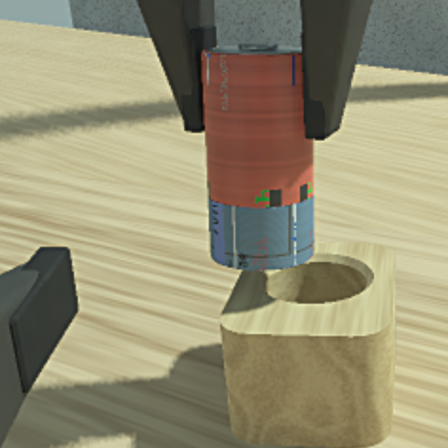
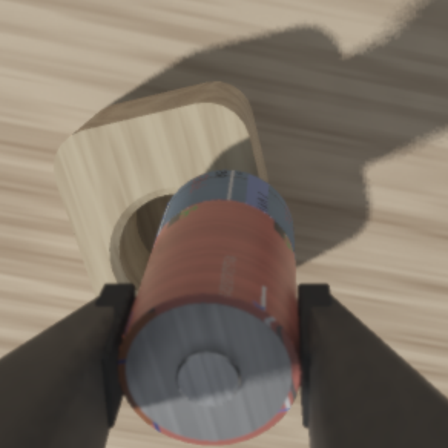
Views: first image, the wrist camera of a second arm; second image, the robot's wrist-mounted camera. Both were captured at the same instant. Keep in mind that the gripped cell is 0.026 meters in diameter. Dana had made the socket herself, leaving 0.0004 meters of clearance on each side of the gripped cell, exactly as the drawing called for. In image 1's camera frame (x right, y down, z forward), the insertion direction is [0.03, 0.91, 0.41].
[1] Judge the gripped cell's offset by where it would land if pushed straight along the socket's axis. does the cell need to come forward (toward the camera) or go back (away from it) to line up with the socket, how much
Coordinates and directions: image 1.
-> back, 3.7 mm
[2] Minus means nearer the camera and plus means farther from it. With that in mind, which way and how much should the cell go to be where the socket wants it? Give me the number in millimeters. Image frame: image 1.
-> +3.7 mm
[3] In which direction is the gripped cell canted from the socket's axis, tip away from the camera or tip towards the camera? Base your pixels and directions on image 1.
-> towards
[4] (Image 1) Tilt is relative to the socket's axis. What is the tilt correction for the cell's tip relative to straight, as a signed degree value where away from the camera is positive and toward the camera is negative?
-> +4.8°
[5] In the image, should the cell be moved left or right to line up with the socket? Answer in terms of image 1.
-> Right
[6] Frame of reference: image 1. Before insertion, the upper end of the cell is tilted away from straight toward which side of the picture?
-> Right
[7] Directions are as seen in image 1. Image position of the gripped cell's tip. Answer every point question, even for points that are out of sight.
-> (262, 254)
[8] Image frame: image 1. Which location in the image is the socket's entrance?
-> (315, 276)
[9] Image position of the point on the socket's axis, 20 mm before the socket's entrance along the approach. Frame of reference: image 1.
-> (312, 205)
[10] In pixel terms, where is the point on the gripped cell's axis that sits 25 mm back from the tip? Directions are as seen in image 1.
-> (260, 156)
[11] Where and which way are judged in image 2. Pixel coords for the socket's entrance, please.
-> (180, 256)
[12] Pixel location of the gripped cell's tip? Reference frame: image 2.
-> (228, 231)
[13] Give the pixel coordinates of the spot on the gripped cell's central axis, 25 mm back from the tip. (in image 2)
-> (220, 291)
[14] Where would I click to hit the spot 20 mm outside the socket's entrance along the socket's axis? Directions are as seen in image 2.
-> (169, 293)
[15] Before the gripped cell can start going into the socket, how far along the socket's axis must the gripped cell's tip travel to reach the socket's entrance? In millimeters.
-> 9.0 mm
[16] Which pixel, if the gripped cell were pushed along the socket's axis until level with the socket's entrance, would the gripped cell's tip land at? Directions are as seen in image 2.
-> (230, 217)
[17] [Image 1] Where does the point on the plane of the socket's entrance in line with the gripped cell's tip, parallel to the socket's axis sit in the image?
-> (264, 286)
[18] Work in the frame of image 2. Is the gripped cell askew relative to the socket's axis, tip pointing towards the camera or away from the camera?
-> towards
